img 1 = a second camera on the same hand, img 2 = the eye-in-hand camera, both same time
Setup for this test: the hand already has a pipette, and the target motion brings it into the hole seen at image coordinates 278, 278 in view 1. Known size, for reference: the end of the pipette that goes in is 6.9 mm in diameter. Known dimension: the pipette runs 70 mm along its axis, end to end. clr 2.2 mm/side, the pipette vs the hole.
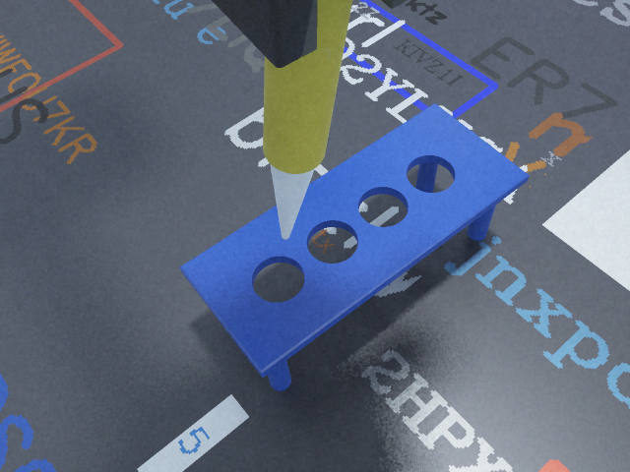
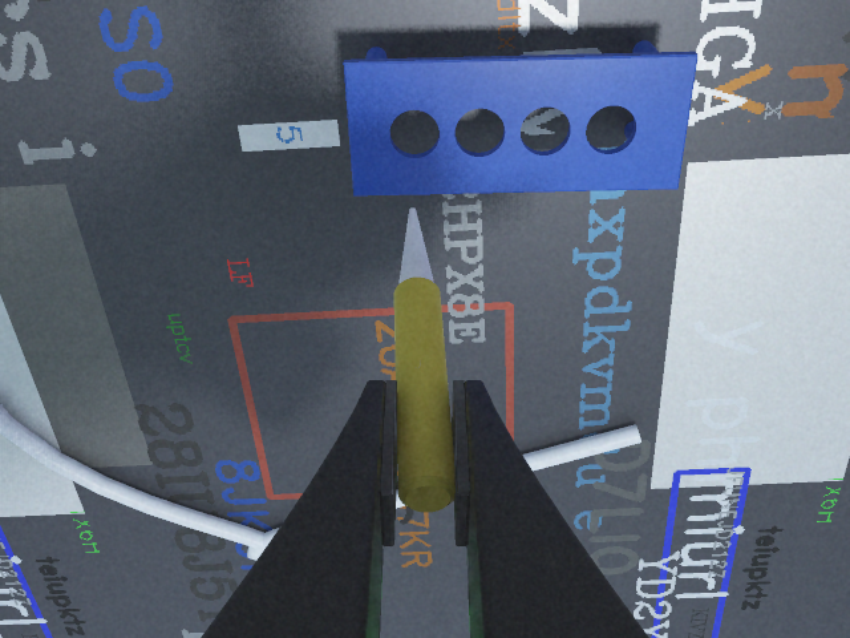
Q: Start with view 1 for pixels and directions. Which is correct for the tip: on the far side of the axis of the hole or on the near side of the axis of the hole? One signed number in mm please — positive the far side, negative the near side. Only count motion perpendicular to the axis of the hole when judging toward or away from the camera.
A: -6.4
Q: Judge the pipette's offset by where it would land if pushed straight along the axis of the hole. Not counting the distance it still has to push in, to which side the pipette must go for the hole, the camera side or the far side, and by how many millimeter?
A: To the far side, 6.4 mm.
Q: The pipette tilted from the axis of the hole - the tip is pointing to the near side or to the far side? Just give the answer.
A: Far side
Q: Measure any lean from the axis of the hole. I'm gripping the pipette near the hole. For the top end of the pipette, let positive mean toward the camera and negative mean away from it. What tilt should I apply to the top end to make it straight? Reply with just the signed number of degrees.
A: -8
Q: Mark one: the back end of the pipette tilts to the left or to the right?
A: right
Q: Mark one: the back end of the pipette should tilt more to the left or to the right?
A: left
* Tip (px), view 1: (285, 235)
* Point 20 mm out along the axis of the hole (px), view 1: (266, 224)
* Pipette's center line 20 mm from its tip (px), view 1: (291, 172)
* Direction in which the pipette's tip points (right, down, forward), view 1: [-0.09, 0.45, 0.89]
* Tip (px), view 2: (412, 210)
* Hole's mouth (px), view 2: (414, 134)
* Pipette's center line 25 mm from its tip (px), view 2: (416, 291)
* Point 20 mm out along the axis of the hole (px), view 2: (413, 168)
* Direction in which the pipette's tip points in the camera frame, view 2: [-0.04, -0.67, 0.74]
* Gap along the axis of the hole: 24.8 mm
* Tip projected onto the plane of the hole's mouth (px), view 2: (414, 164)
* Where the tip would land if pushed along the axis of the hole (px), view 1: (297, 302)
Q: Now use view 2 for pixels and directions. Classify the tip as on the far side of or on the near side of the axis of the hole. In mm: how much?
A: 7.0 mm to the far side
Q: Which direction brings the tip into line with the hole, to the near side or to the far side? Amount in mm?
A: 7.0 mm to the near side
